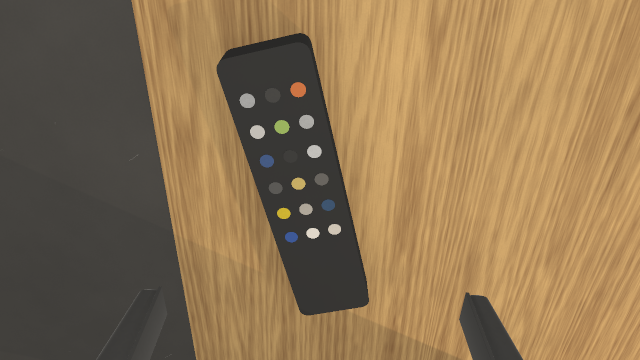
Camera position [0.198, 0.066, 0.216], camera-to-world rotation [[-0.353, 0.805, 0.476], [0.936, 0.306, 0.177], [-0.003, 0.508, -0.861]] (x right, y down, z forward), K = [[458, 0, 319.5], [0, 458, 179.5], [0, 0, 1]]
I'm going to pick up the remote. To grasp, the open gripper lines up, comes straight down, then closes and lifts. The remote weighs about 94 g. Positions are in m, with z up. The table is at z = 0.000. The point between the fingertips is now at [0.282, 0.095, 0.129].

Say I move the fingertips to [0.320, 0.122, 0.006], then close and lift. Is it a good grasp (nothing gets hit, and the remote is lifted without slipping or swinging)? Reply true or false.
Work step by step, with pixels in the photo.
Open fingertips: [268, 193] and [411, 196]
Their height above the table: 0.006 m
Way in: a finger hits the remote at [265, 212].
Answer: false
